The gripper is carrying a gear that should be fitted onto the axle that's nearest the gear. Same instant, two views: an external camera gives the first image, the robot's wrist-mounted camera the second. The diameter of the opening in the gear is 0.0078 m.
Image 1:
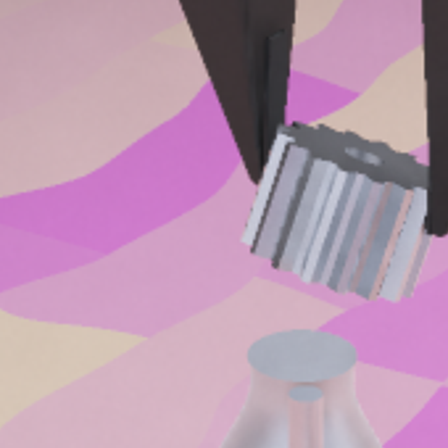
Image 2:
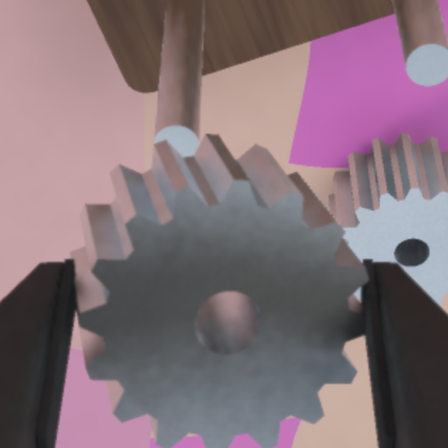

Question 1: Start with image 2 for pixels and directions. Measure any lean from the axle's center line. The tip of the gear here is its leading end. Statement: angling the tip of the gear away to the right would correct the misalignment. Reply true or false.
true

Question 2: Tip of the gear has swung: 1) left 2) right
1

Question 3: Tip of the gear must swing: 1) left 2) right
2

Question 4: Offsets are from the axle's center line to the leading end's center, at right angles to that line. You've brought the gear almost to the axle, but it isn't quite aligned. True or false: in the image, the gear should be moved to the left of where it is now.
True

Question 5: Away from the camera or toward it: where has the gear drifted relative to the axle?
Toward it

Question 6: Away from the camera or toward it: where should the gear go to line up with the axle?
Away from it

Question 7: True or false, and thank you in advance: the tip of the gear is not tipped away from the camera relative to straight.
False
